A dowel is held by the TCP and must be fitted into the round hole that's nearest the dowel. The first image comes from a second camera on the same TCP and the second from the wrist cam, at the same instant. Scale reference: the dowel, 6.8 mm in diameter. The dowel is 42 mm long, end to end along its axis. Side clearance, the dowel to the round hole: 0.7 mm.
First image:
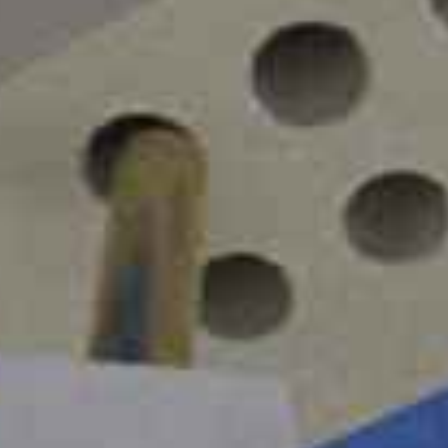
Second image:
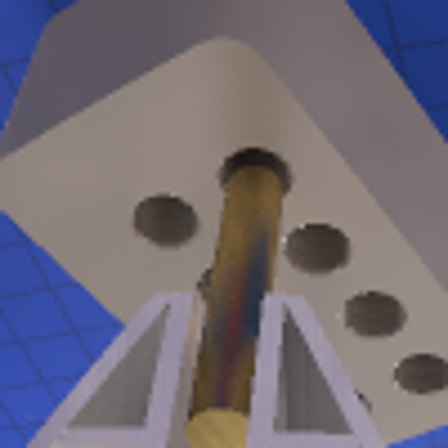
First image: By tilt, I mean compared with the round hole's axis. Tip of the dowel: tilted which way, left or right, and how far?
5.8° to the right
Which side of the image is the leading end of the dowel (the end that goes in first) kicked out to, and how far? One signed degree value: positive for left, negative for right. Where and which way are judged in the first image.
-5.8°
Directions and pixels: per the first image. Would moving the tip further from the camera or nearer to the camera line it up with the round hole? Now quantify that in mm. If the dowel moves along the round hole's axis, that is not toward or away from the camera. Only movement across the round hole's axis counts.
nearer, 0.1 mm
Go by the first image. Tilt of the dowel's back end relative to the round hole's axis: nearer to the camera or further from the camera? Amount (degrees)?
nearer, 0.8°
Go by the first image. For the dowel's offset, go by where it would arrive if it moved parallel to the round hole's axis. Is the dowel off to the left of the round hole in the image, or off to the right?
It's off to the right.
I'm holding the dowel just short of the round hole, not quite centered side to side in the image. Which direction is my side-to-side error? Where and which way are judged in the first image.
Rightward.
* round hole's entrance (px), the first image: [141, 167]
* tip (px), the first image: [162, 171]
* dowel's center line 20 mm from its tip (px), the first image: [140, 352]
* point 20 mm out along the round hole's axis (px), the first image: [148, 351]
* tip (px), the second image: [255, 189]
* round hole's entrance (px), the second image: [255, 177]
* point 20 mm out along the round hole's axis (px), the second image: [239, 293]
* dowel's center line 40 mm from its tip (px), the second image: [223, 423]
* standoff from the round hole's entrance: 0.5 mm
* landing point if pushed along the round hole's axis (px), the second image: [255, 187]
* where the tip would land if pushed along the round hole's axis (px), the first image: [162, 167]
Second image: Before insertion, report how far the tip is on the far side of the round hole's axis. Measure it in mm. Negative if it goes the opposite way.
1.5
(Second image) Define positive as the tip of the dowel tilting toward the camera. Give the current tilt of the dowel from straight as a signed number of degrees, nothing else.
-5.8
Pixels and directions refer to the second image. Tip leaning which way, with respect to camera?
Away from the camera.
